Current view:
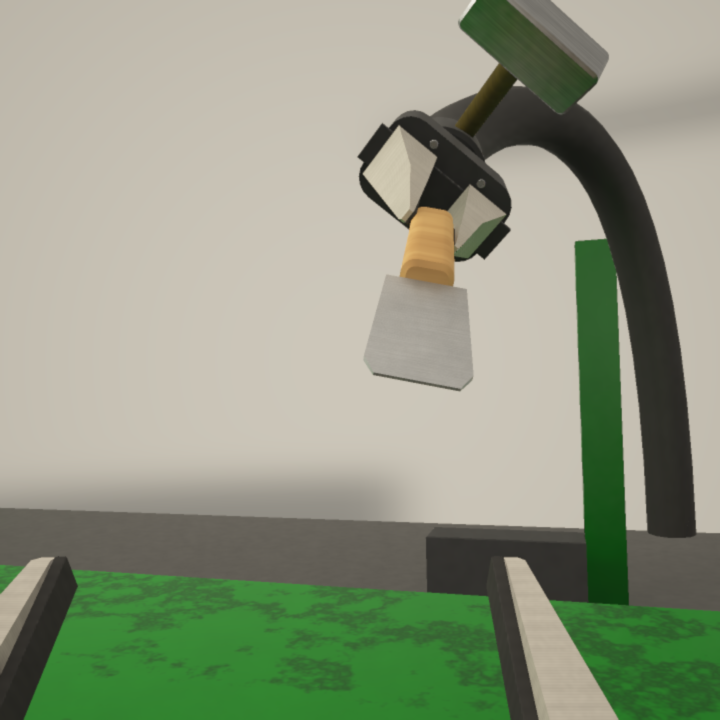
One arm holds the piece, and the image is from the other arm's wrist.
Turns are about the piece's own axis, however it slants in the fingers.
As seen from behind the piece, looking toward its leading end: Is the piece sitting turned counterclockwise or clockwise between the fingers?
clockwise
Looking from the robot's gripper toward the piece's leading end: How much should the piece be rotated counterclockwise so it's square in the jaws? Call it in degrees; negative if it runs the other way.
29
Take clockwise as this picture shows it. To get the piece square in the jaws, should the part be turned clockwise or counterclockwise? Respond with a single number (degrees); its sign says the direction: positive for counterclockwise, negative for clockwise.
-29
